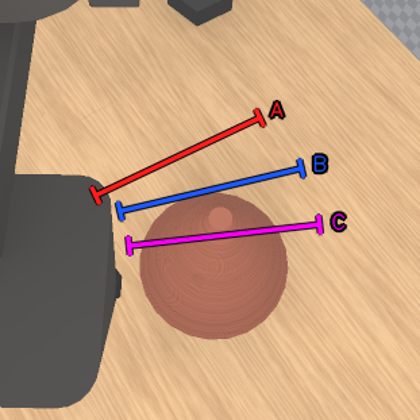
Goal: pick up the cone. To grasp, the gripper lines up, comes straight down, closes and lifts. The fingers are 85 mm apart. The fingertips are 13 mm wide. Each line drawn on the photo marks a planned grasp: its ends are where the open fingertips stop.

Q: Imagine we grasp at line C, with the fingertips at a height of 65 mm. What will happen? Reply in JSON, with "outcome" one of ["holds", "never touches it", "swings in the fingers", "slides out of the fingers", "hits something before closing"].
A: {"outcome": "holds"}
